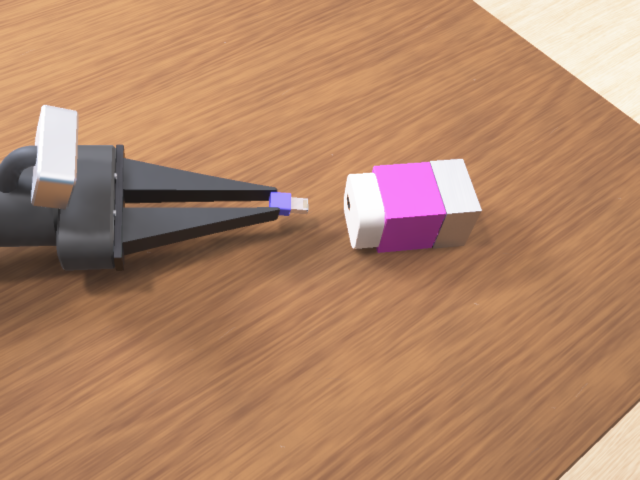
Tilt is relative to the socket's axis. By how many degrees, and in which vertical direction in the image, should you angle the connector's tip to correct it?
10° up
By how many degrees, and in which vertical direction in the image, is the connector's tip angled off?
10° down
